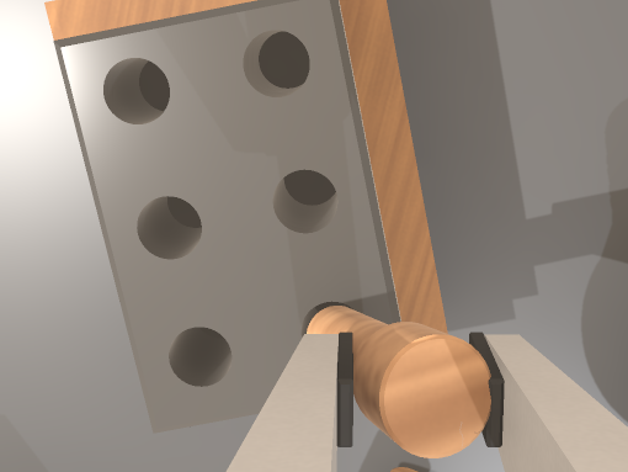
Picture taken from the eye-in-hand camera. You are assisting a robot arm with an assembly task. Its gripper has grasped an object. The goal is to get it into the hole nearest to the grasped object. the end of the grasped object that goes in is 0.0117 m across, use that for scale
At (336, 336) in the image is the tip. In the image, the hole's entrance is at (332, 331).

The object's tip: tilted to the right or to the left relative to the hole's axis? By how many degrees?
Left, 15°

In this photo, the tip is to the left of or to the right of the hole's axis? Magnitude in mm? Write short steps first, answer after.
Tip at (336, 336), hole at (332, 331)
Gap along the axis ≈ 2.1 mm
Pushed straight in, it lands at (336, 332)
Its miss has a component of 4.0 px to the right
Scale that way ≈ 5.23 px/mm
Offset = 4.0 / 5.23 = 0.8 mm
Final answer: Right, 0.8 mm

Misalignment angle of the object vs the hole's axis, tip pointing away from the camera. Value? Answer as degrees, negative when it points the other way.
13
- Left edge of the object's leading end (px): (306, 336)
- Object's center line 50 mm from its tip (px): (432, 393)
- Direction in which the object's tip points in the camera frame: [-0.28, 0.05, 0.96]
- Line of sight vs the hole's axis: 21°
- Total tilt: 20°
